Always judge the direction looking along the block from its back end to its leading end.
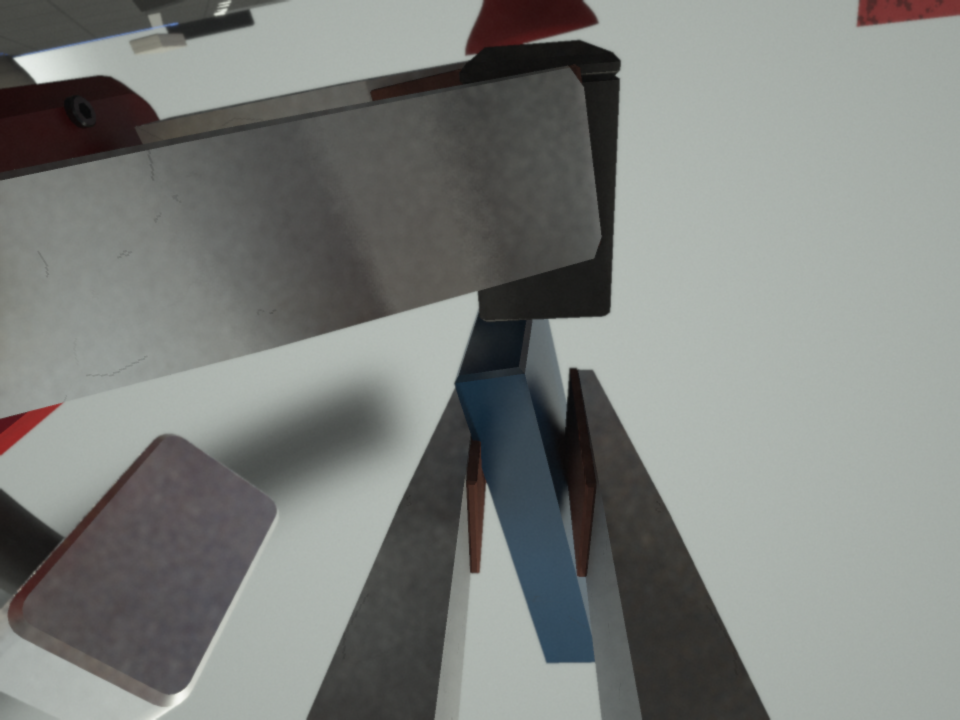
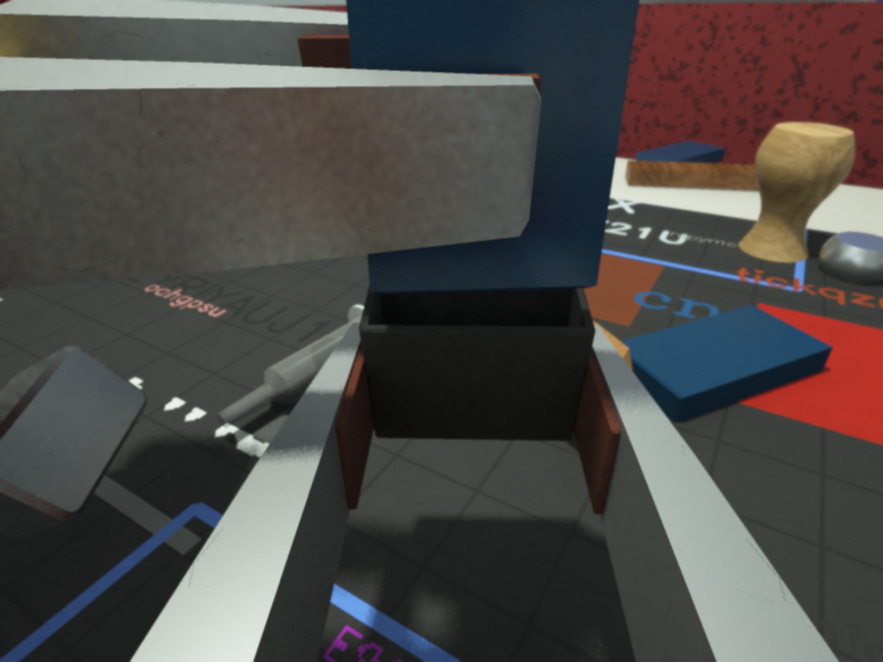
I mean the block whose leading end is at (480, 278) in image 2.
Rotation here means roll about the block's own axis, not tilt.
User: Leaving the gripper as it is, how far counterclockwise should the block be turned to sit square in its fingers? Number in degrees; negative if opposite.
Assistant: -5

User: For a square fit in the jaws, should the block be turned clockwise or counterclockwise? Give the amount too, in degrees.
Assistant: Clockwise, 5°
